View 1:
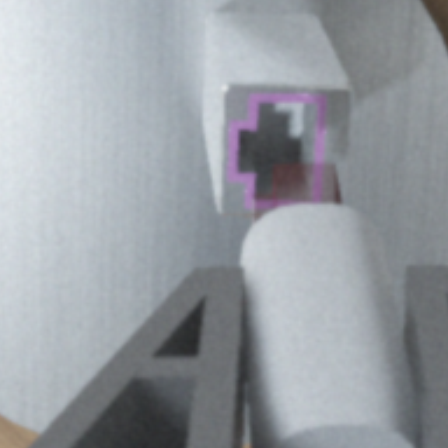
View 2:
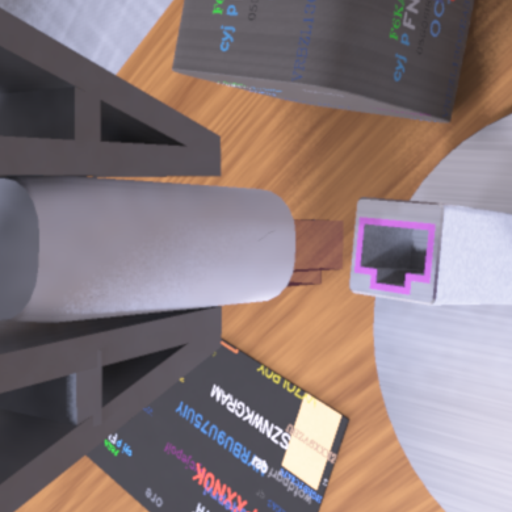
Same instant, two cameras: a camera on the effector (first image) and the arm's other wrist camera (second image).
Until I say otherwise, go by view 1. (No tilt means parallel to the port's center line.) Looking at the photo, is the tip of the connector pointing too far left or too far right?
It's pointing too far right.
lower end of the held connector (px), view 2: [308, 243]
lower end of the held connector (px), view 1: [303, 212]
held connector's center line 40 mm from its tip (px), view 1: [329, 408]

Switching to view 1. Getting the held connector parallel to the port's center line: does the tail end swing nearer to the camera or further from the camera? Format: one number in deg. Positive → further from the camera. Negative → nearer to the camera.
-4.8

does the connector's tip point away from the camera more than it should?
no

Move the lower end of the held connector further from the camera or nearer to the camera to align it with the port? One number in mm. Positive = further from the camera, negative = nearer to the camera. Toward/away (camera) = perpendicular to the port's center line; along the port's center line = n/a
0.0
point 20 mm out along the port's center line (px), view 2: [316, 243]
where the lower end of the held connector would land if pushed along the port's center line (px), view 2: [393, 249]
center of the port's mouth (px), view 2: [393, 249]
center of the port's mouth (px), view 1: [285, 152]
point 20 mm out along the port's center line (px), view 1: [302, 207]
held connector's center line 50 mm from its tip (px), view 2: [24, 247]
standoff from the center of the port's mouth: 21.9 mm
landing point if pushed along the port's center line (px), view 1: [285, 152]
